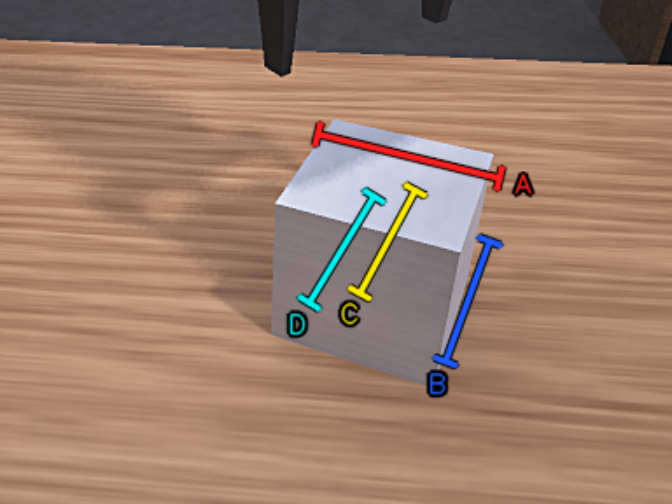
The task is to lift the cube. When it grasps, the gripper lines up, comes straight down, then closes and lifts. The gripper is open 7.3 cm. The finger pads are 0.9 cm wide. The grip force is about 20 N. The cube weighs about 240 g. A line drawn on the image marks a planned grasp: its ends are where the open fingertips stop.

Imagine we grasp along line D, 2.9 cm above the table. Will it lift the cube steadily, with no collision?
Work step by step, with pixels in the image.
Open fingertips: (309, 302) and (374, 196)
Way in: clear.
The fingers overlap it by 3.5 cm from their tips.
Width at the pads: 6.4 cm
Once gripped, the pads press on it head-on.
Weight: about 240 g
Center of mass: (380, 245), 1.4 cm horizontally from the middle of where it's gripped
The pads can hold that.
Answer: Yes
